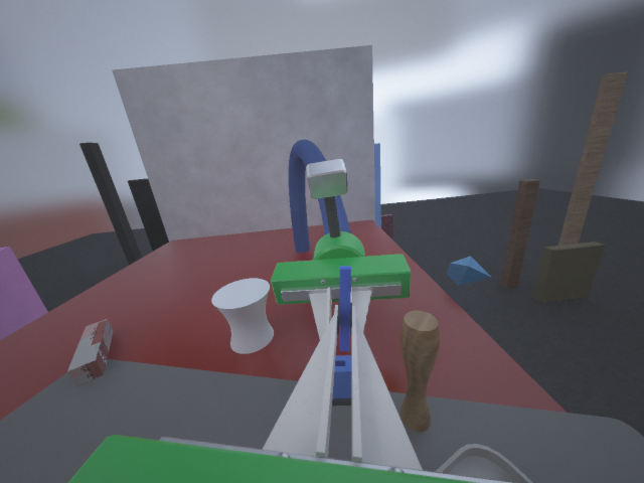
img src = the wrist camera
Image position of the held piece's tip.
(344, 348)

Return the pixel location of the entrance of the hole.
(339, 363)

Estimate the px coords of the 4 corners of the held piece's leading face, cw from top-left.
(339, 346), (349, 347), (349, 351), (339, 350)

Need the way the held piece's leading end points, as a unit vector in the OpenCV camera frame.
[0.03, 0.93, 0.37]

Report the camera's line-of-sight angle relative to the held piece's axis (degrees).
44°

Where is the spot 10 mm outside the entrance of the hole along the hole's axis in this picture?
(338, 352)

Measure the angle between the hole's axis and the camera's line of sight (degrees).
43°

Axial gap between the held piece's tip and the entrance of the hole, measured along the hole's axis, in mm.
11.1 mm

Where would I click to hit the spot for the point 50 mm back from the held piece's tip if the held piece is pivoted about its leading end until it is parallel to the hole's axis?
(337, 287)

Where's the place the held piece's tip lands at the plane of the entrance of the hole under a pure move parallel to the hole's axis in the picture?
(345, 360)

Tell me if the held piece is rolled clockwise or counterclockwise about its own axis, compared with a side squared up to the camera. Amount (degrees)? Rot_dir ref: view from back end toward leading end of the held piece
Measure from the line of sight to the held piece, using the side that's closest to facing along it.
Can't tell exactly from this view: somewhere between 10° clockwise and 19° counterclockwise. I'd look again from closer, or from another side.

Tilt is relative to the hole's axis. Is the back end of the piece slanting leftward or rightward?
It slants rightward.

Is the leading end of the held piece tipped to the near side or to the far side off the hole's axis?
Far side

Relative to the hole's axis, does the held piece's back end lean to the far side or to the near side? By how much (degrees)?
Near side, 2°

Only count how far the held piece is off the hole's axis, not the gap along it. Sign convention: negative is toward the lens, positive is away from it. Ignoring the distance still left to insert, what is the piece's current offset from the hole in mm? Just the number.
1.7

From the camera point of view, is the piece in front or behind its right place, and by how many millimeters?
Behind, 1.7 mm

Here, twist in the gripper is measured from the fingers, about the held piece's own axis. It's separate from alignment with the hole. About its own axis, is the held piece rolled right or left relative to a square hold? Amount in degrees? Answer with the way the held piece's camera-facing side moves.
Can't tell exactly from this view: probably between 5° left and 24° right. A closer look or another angle would help.

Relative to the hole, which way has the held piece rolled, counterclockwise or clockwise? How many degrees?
Hard to tell from this view: somewhere between 21° clockwise and 8° counterclockwise. A closer look or another angle would help.
